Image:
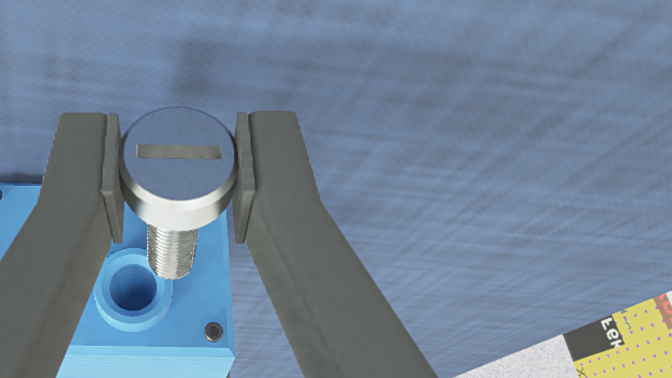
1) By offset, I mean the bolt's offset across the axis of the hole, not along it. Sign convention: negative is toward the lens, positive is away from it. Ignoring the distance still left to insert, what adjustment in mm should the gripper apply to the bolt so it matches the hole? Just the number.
-3.3
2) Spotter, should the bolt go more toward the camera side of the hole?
Yes
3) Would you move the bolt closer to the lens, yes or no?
Yes
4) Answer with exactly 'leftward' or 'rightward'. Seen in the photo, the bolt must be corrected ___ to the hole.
leftward
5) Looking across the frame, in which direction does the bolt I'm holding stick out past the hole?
To the right.
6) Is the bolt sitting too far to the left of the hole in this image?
No
